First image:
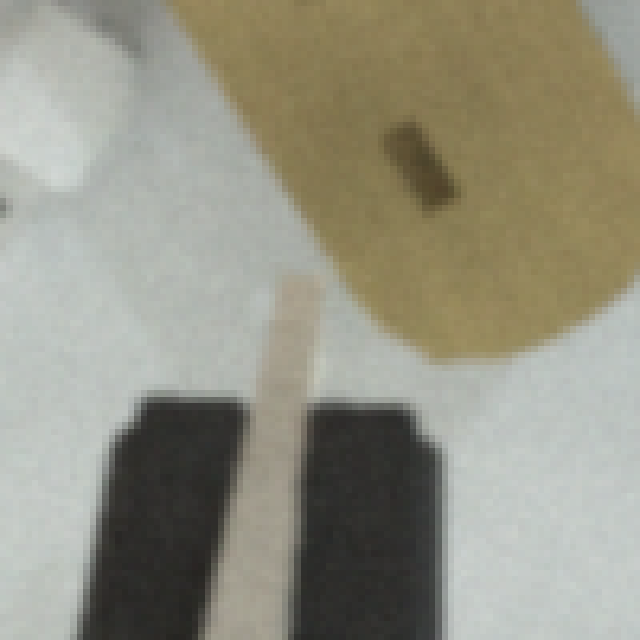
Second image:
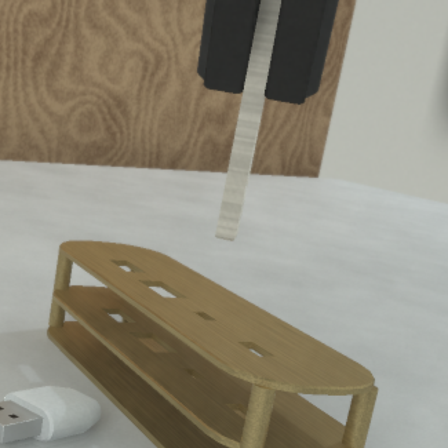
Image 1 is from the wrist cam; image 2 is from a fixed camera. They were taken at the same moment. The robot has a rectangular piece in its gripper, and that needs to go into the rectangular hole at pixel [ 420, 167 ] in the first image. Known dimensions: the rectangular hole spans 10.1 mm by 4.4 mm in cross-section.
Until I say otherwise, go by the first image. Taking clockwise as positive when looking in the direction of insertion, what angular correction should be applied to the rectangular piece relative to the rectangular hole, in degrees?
-33°

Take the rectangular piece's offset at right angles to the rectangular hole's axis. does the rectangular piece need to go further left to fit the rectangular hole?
no

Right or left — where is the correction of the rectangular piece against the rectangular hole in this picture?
Right

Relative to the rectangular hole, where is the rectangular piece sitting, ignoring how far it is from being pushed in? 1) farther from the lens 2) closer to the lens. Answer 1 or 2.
1

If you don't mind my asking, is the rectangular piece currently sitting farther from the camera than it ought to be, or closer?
farther
